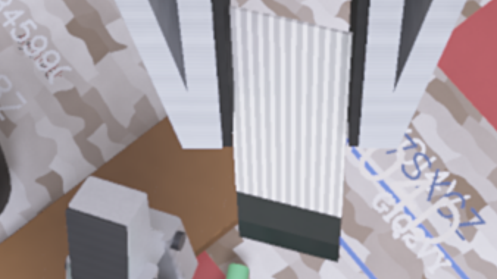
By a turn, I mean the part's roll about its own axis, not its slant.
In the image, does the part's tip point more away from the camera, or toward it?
away
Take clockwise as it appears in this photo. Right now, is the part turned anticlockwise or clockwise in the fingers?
clockwise
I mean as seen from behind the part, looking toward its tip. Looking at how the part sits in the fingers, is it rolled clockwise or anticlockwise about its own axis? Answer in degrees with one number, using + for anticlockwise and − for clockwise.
-18
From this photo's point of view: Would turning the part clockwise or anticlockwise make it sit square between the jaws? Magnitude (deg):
18 deg anticlockwise
